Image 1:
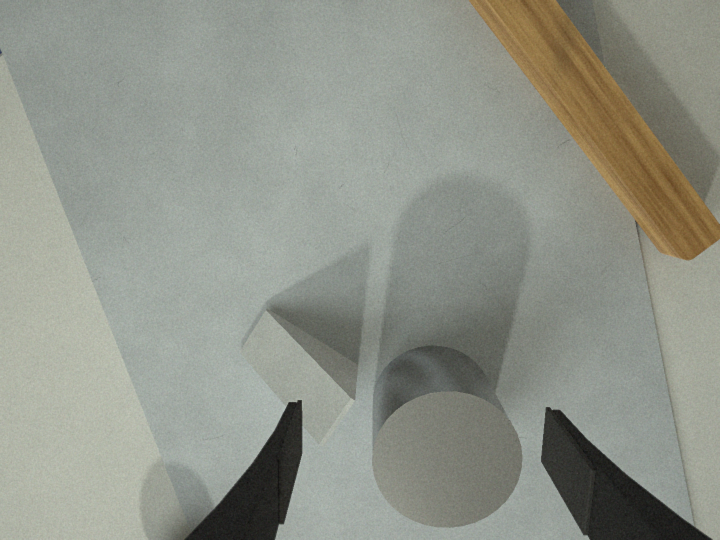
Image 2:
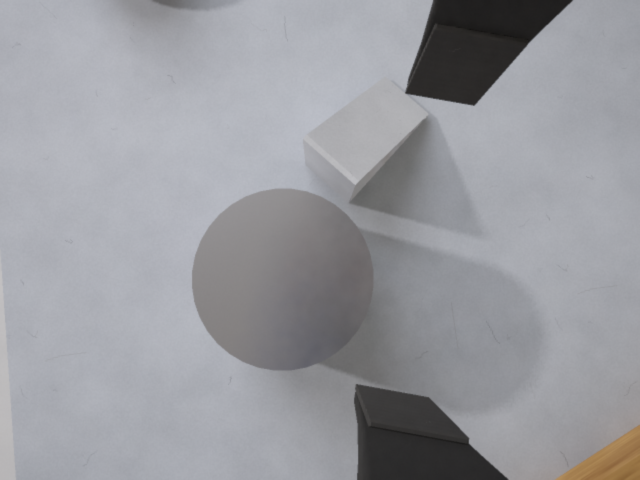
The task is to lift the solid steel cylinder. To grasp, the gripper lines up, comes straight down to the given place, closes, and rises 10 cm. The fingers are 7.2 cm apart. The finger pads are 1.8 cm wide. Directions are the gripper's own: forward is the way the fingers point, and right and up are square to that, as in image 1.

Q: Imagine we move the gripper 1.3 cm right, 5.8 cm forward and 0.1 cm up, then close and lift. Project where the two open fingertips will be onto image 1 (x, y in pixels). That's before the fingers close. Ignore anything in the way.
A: (353, 357) and (529, 362)

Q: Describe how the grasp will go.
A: It slips out as the fingers close.

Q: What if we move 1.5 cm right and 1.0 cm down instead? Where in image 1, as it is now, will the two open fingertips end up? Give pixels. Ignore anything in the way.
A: (351, 459) and (590, 467)

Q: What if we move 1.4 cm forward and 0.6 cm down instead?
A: (308, 421) and (527, 427)
